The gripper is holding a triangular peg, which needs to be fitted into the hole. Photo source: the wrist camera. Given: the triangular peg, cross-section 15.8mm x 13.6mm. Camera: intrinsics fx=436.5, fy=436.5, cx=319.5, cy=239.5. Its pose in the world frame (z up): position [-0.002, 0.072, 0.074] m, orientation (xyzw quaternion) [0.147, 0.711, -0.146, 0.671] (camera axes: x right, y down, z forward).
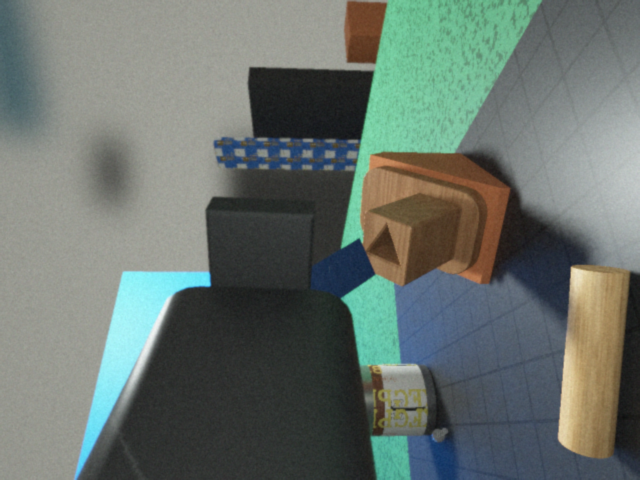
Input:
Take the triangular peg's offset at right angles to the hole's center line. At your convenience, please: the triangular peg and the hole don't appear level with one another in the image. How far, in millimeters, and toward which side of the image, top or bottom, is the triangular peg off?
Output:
Toward the top, 0.7 mm

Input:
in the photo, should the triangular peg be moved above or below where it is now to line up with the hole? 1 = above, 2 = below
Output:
2

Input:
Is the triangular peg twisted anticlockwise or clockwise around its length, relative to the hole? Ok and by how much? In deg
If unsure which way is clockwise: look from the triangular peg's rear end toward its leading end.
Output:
2 deg clockwise

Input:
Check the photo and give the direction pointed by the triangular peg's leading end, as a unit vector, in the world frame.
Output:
[0.23, -0.58, -0.78]

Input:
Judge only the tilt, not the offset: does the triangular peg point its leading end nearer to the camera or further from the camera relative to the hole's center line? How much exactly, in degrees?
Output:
11 deg nearer

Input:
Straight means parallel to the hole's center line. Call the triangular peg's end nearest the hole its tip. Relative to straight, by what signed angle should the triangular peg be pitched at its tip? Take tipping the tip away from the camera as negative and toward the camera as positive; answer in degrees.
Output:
-11°

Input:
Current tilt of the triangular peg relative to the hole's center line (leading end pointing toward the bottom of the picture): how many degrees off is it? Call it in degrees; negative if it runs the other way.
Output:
-7

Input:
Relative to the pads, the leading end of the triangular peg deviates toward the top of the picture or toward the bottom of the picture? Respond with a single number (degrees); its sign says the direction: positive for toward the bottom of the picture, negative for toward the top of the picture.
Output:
-12

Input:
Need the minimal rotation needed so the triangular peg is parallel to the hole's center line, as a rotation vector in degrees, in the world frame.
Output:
[3, -10, 8]

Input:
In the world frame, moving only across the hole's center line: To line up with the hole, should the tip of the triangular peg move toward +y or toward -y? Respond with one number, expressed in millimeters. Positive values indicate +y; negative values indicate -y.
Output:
0.6
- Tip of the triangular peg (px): (360, 256)
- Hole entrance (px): (384, 248)
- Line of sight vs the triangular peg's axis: 57 deg
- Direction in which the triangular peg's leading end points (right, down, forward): [0.76, -0.43, 0.49]
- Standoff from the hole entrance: 12.8 mm
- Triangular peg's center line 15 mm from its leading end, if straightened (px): (333, 268)
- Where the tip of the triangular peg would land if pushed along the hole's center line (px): (381, 247)
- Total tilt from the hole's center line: 13 deg
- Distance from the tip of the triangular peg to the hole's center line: 1.1 mm
